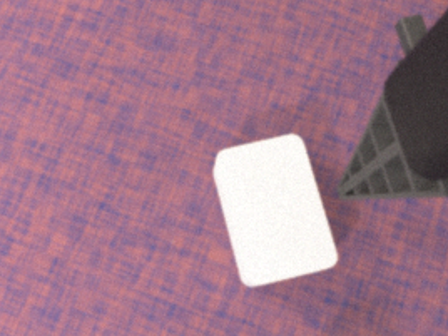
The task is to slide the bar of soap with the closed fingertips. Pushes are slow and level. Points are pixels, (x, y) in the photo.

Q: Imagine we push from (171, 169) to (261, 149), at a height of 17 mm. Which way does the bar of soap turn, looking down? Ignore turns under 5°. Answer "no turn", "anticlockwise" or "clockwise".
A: clockwise
